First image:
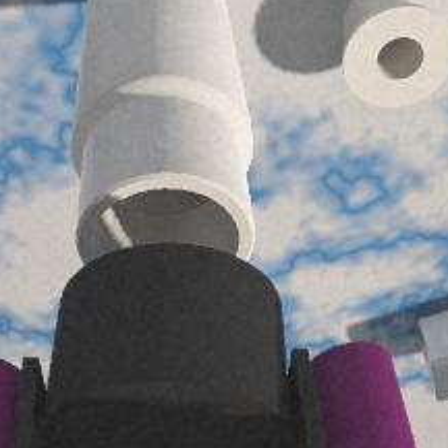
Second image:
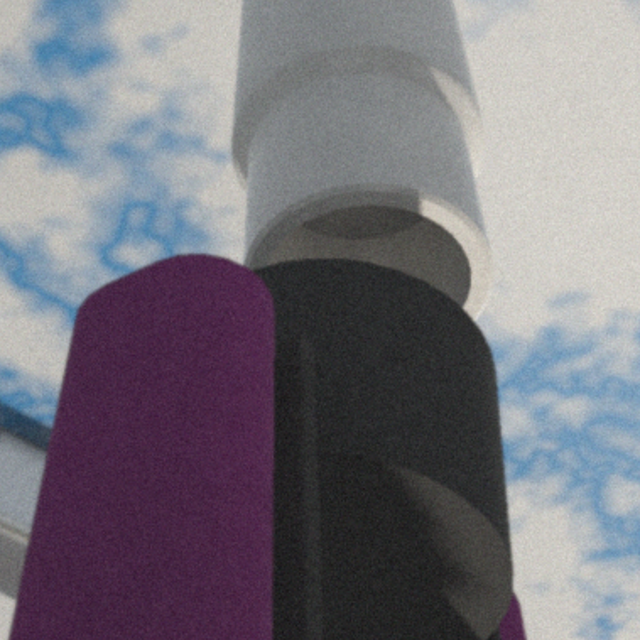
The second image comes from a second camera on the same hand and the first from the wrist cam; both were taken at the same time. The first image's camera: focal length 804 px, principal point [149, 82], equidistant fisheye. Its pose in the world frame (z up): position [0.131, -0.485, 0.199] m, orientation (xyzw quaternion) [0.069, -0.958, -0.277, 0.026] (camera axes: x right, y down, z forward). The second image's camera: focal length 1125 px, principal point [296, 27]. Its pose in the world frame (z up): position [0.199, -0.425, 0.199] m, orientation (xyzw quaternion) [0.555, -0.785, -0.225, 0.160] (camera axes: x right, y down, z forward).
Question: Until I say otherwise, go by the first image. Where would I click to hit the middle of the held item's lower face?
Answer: [170, 314]
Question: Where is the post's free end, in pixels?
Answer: [165, 244]
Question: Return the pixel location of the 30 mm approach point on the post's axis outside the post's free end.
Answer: [172, 412]
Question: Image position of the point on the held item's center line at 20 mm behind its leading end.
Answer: [166, 436]
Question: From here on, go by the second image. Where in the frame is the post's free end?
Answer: [368, 284]
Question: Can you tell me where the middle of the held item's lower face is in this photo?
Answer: [334, 375]
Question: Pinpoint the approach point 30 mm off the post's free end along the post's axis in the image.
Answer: [388, 545]
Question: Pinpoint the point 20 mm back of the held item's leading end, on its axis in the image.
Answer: [321, 560]
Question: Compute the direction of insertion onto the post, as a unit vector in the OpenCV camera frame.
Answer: [0.00, -0.53, 0.85]
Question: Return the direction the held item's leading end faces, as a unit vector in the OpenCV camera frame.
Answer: [0.08, -0.52, 0.85]
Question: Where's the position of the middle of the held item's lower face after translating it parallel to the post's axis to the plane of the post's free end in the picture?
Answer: [332, 301]
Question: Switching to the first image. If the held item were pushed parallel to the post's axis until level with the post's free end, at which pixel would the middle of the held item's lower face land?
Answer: [168, 265]
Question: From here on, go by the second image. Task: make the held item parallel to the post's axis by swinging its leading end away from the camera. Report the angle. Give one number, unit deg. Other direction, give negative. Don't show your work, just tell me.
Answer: -1
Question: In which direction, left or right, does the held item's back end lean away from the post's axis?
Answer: Left
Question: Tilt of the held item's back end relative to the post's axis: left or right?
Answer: Left
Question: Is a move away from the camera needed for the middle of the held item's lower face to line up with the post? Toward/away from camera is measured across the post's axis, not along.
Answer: No
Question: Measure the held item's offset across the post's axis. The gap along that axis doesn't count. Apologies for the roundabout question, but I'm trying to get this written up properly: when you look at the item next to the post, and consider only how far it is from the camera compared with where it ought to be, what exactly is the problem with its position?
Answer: It's too far from the camera
